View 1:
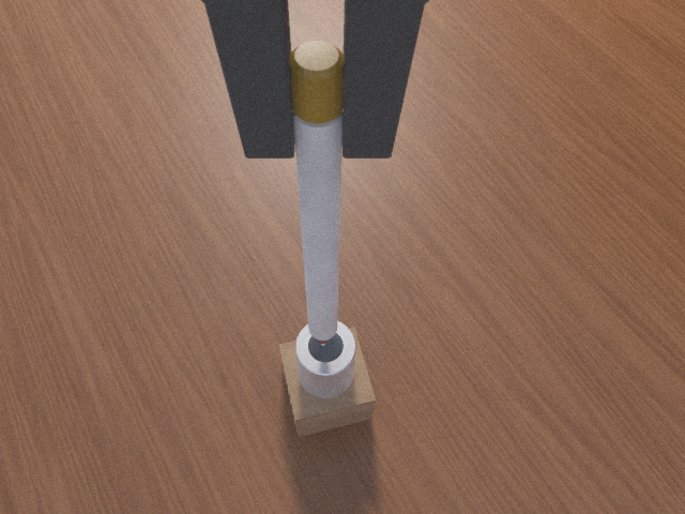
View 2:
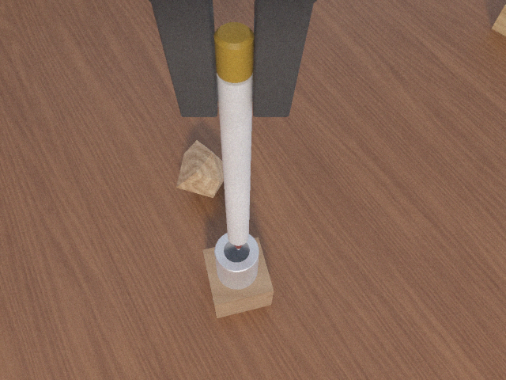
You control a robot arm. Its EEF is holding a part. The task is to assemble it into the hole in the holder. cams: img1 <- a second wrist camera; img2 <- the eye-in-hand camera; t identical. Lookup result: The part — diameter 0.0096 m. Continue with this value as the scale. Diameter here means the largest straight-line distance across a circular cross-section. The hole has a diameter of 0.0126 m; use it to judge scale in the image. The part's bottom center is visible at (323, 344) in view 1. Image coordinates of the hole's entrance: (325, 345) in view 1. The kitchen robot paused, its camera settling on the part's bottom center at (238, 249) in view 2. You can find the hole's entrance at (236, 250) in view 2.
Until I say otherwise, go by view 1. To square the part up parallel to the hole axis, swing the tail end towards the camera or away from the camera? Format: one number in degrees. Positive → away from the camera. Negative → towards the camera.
0
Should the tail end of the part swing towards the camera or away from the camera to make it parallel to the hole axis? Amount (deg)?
0°
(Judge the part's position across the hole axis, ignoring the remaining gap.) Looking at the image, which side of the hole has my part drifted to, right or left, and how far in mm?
Left, 1 mm
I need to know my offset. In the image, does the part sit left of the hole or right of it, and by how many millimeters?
Left of it, 1 mm
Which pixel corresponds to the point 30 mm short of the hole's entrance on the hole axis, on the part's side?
(325, 307)
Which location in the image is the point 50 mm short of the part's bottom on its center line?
(321, 274)
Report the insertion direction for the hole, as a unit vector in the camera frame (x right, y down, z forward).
[-0.02, 0.52, 0.85]
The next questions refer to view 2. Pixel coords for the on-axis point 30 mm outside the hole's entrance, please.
(235, 221)
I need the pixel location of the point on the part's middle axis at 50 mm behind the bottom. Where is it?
(237, 196)
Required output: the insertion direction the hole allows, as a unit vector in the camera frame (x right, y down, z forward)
[-0.02, 0.52, 0.85]
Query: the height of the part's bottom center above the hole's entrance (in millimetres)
1 mm
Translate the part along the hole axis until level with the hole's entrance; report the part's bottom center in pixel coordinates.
(238, 250)
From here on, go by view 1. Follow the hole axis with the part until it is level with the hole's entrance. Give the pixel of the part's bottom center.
(323, 345)
